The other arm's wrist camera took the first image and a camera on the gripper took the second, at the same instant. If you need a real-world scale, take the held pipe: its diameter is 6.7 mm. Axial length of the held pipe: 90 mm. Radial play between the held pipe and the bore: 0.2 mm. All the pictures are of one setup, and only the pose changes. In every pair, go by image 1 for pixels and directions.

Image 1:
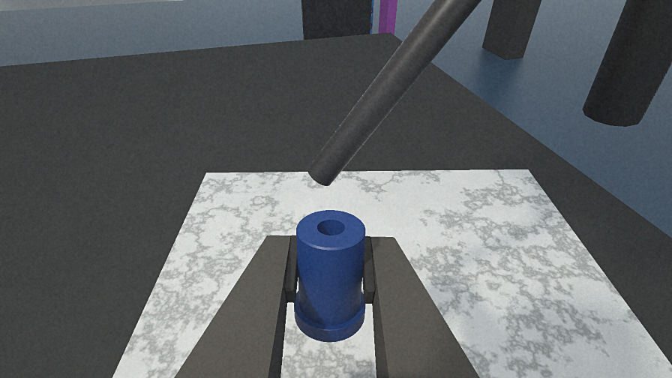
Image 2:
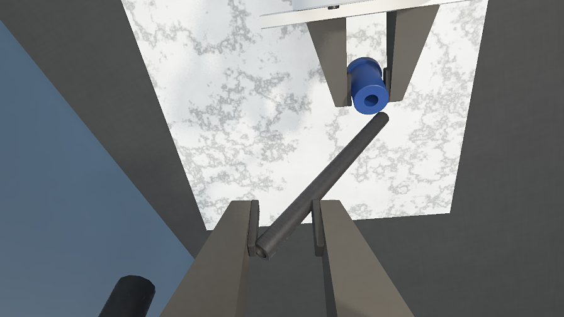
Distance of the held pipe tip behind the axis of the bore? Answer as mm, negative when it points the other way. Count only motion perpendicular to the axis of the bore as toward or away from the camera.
1.7

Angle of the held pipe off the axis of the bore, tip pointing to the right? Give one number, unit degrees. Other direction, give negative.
-33.2

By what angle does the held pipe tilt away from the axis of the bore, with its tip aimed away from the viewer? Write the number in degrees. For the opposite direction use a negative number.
7.8
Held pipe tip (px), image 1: [319, 175]
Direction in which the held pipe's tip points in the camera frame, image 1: [-0.57, 0.67, 0.47]

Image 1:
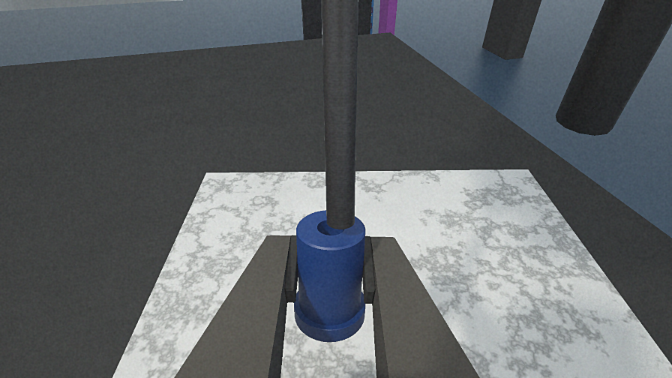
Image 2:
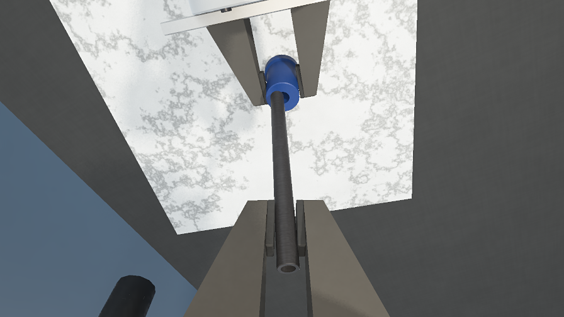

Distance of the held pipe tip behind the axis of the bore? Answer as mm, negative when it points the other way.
-3.8

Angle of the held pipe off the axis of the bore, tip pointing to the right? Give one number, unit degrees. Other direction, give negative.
1.7

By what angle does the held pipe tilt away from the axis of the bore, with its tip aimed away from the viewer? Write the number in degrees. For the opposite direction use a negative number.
-1.6
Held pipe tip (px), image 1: [340, 221]
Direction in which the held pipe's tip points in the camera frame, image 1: [0.01, 0.90, 0.44]
